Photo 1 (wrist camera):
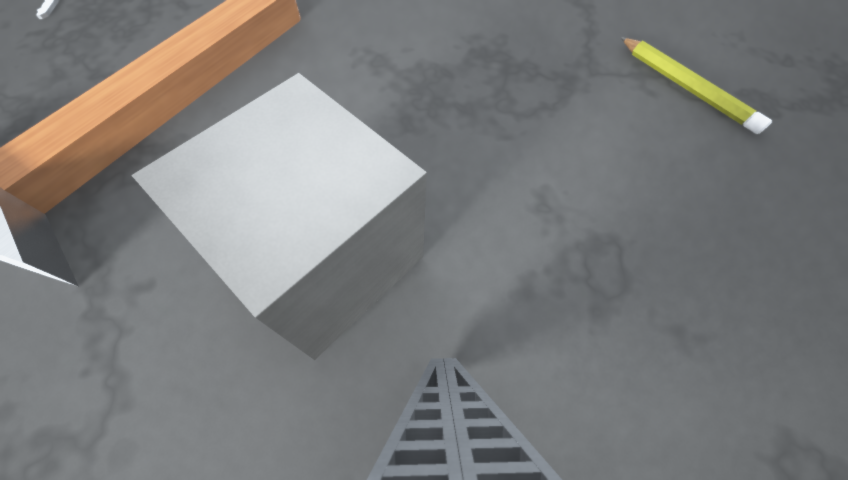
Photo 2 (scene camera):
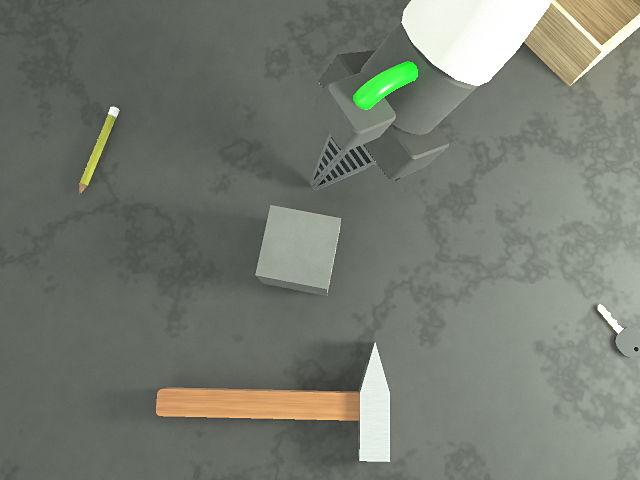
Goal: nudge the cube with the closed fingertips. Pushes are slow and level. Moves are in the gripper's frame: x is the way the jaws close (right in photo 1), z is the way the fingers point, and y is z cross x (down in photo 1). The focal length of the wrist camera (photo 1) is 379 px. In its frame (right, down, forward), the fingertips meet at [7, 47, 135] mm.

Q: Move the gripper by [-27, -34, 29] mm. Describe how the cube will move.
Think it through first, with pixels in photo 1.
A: The push goes from [443, 370] to [371, 257].
In photo 1, it goes mostly up.
The center of mass is at [307, 224]. Projected to the push's height, it's at [321, 251].
The push's line passes right of the center of mass.
Pushing up, right of the center of mass, turns it counterclockwise.
Answer: It slides, and turns counterclockwise by about 15° (seen from above).

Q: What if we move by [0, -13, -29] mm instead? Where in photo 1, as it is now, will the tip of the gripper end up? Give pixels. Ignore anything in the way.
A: [451, 385]

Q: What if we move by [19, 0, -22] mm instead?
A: [510, 410]

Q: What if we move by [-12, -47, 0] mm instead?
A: [407, 241]

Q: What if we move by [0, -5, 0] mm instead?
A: [443, 358]
